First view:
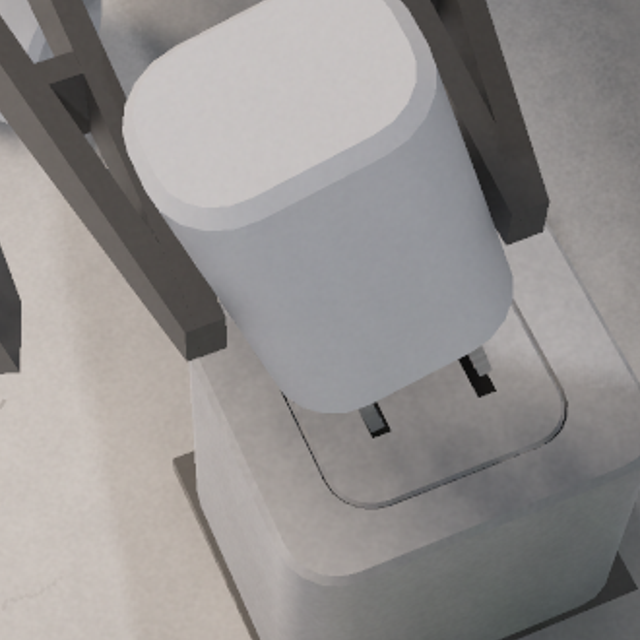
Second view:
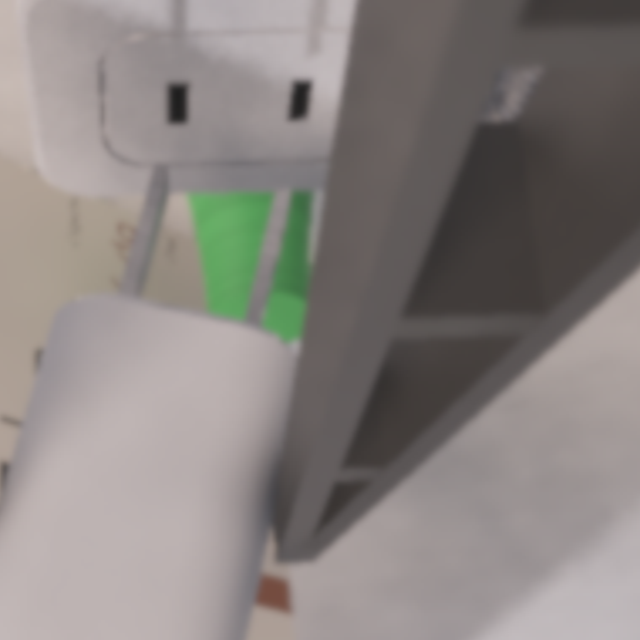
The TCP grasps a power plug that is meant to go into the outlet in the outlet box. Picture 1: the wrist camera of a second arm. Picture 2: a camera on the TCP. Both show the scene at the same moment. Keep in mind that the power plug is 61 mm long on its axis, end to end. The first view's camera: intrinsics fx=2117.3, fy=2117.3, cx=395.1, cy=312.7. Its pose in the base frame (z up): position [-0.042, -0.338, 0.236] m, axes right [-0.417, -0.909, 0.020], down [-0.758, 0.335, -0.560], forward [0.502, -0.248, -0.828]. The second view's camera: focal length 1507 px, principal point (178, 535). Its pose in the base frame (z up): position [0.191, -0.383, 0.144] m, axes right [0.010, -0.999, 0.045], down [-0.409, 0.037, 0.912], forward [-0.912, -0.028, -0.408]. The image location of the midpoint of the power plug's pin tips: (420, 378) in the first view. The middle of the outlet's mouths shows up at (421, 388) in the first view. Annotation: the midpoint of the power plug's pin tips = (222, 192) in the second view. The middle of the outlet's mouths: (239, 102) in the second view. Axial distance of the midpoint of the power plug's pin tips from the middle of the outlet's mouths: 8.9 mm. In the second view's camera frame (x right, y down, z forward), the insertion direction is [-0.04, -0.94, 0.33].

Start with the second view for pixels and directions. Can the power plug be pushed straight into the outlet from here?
Not yet. Tilt the power plug's back end 15.6° right and 2.5° farther from the camera, pivoting on its tip. Move the power plug 2.4 mm right and 2.7 mm closer to the camera. Then guide it straight in.
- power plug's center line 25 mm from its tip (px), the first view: (369, 279)
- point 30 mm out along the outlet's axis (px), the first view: (441, 244)
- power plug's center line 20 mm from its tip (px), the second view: (178, 360)
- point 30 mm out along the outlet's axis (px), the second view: (256, 363)
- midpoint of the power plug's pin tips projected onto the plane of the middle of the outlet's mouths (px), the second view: (217, 119)
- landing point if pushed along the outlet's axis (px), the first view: (415, 416)
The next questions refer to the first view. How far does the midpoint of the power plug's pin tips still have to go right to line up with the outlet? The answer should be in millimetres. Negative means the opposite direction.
0.3
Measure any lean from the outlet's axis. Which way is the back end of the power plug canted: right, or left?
It's canted left.
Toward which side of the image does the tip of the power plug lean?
Right
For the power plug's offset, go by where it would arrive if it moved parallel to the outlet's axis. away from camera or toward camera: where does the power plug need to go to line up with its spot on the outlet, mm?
away from camera, 3.6 mm
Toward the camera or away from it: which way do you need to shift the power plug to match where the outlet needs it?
Away
